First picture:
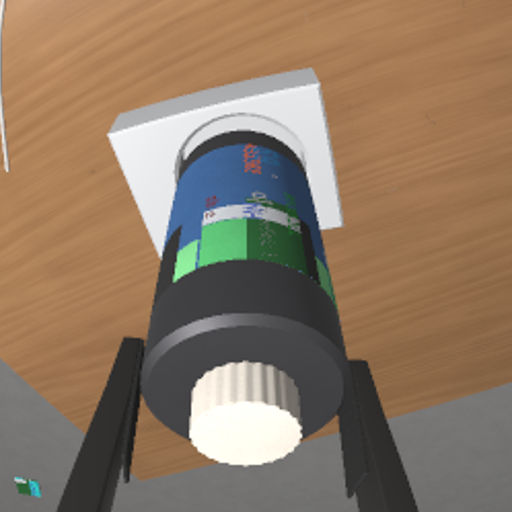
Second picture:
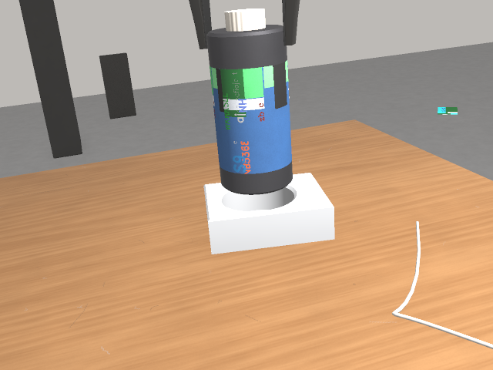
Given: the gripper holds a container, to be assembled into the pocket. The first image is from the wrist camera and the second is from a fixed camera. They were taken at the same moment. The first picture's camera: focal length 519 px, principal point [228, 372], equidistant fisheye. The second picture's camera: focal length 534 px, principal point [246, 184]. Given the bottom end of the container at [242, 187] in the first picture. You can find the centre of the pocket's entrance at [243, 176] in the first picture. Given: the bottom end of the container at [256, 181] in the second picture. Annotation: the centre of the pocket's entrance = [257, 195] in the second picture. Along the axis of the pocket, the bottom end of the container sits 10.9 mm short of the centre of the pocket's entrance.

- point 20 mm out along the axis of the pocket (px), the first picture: [243, 198]
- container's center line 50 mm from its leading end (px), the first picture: [243, 255]
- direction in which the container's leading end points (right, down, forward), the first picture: [0.01, -0.75, 0.67]
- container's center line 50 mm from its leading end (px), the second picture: [252, 117]
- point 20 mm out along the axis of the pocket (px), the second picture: [255, 170]
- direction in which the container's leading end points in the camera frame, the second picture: [0.07, 0.93, 0.37]
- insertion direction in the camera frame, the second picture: [0.08, 0.93, 0.36]
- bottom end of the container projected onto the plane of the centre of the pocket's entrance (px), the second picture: [257, 195]
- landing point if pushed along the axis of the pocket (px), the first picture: [242, 176]
